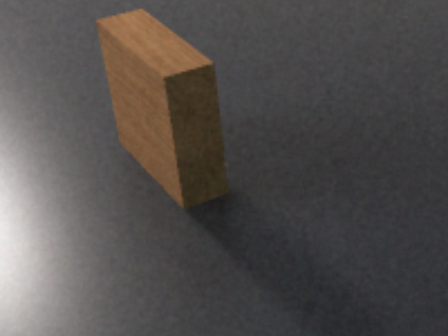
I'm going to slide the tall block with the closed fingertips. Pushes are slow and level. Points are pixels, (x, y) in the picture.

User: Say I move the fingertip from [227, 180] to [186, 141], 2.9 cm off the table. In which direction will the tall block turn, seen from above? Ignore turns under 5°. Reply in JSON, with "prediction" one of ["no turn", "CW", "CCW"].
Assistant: {"prediction": "no turn"}
